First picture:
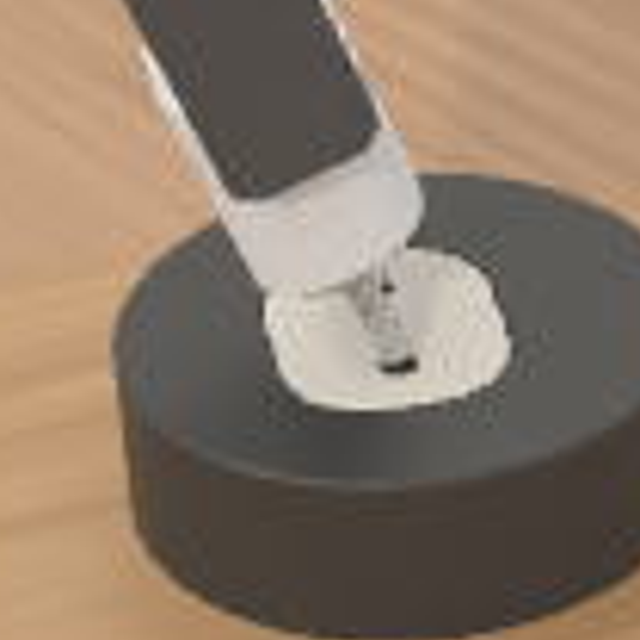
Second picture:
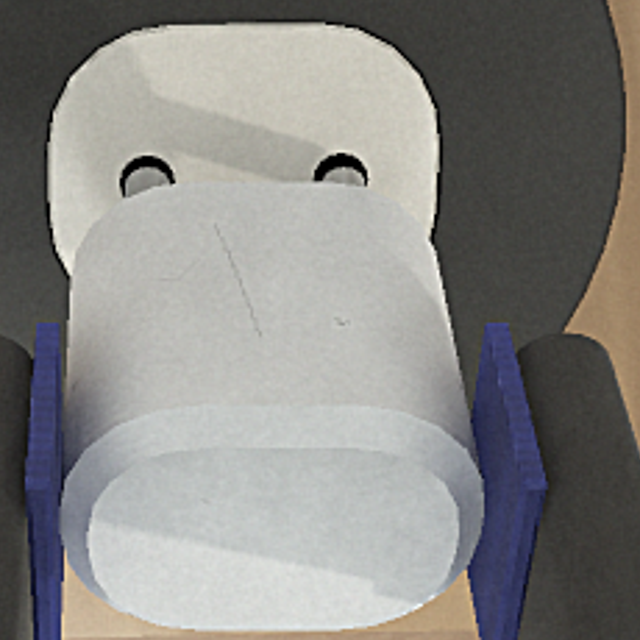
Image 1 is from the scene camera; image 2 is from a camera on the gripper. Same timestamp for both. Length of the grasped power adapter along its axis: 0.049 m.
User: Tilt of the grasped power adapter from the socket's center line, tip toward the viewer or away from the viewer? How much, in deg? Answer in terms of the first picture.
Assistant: away, 1°
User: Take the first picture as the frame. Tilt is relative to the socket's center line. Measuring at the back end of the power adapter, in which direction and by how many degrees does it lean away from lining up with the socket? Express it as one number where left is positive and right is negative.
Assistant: +20°
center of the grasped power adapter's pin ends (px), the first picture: (386,319)
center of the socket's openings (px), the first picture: (386,326)
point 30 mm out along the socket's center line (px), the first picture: (370,127)
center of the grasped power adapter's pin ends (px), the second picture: (244,183)
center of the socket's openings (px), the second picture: (244,181)
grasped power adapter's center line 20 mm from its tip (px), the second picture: (254,309)
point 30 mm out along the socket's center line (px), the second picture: (274,267)
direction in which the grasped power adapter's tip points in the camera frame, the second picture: [0.00, -0.63, 0.77]
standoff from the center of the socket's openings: 1 mm
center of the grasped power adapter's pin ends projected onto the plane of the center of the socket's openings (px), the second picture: (244,180)
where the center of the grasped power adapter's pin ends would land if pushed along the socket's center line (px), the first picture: (386,326)
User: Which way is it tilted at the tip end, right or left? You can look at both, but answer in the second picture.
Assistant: right
